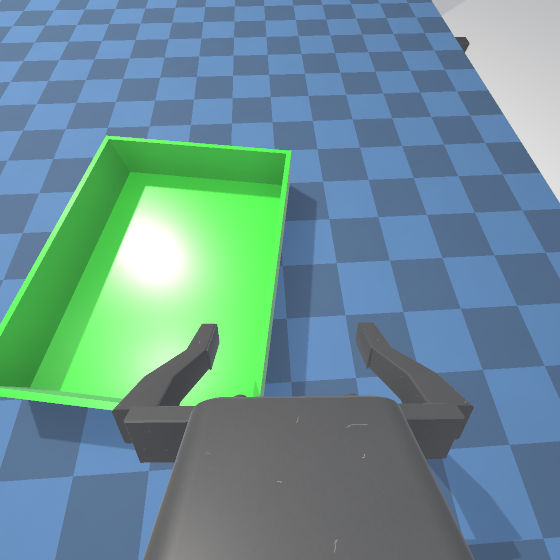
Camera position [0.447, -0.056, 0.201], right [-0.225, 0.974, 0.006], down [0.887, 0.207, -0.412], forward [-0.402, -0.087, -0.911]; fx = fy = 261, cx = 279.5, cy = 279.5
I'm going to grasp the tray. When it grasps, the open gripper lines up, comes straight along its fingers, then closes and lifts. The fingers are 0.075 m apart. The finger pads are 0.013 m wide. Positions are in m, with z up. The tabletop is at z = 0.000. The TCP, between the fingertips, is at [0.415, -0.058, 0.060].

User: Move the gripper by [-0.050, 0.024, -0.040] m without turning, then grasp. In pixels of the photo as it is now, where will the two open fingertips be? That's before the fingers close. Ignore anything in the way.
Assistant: [281, 287] and [380, 287]

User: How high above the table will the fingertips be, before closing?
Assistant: 0.019 m

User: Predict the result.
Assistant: A finger hits the tray on the way in.

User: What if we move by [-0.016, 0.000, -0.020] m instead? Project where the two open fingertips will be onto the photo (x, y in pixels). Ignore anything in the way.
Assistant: [233, 315] and [350, 314]

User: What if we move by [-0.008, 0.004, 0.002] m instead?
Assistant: [228, 319] and [365, 318]
